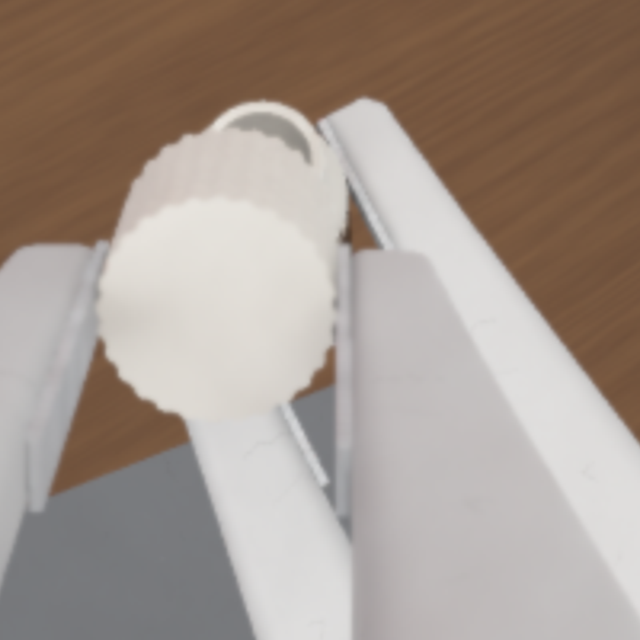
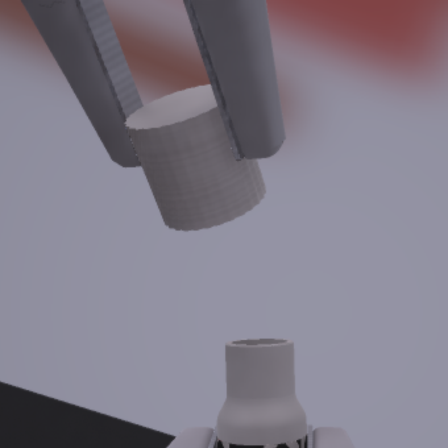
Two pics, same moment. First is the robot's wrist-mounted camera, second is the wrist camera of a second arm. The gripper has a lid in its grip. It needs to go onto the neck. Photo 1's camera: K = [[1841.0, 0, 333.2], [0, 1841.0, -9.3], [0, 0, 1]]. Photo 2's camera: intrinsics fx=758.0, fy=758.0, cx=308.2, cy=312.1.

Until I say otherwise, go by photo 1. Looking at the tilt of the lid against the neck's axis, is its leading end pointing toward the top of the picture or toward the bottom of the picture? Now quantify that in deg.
Up, 31.4°
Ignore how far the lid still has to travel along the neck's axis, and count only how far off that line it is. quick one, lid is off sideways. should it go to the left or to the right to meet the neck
to the right
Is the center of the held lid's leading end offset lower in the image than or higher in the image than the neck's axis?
Lower
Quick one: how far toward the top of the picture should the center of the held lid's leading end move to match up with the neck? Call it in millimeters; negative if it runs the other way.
12
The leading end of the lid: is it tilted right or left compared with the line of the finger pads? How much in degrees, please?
0.0°
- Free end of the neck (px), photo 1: [260, 162]
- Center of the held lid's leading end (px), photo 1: [230, 230]
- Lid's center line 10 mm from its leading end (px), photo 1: [223, 271]
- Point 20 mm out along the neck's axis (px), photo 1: [247, 115]
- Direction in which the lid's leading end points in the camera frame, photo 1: [0.00, -0.22, 0.97]
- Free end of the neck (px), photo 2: [259, 341]
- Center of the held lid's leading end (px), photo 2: [214, 204]
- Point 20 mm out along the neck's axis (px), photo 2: [256, 240]
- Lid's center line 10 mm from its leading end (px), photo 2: [196, 153]
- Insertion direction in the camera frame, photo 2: [0.02, 1.00, 0.07]
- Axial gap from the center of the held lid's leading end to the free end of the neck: 27 mm
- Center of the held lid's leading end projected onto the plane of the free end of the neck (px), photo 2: [219, 348]
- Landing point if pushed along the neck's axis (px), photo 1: [250, 279]
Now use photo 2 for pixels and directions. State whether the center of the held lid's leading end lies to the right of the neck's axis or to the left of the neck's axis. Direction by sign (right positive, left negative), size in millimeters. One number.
-8
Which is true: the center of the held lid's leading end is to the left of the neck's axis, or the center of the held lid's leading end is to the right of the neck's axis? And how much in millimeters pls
Left, 8 mm
